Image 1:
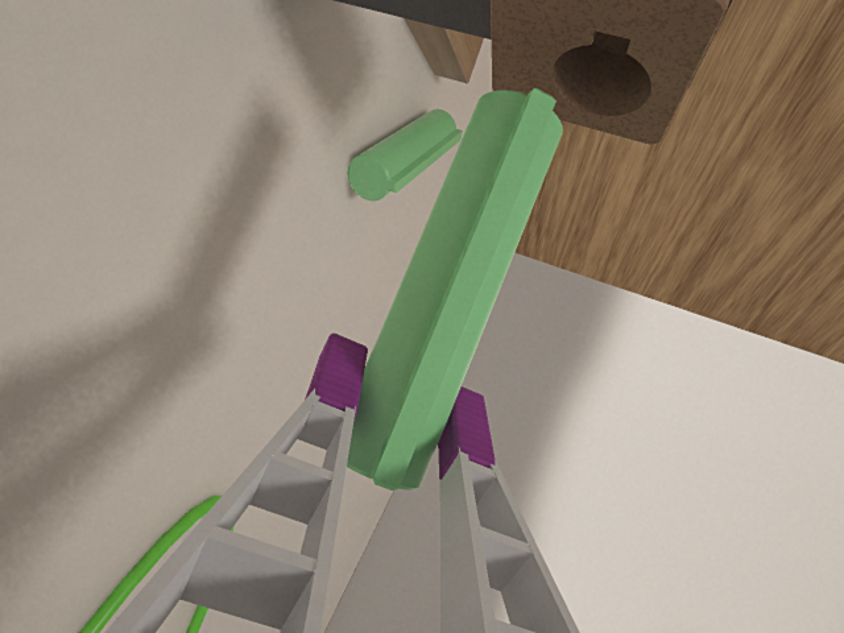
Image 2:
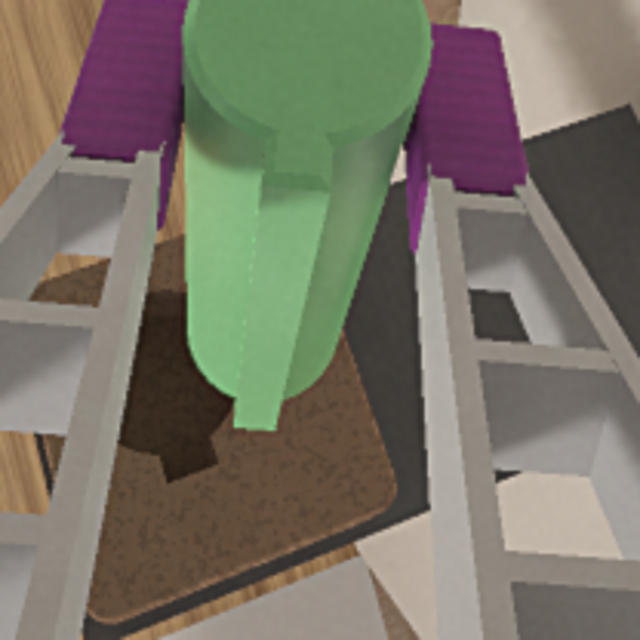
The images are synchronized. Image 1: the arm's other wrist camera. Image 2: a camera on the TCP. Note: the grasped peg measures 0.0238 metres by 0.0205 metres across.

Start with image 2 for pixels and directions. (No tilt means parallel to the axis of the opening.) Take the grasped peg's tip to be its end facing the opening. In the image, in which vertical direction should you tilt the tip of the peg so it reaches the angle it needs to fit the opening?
Up
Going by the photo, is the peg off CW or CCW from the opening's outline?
It's off 24° CW.
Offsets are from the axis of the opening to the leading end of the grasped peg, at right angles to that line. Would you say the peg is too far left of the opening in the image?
No
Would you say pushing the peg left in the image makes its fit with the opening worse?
No
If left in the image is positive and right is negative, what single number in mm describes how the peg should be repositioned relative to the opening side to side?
+13.4 mm
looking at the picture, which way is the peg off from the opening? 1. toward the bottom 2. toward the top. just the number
2
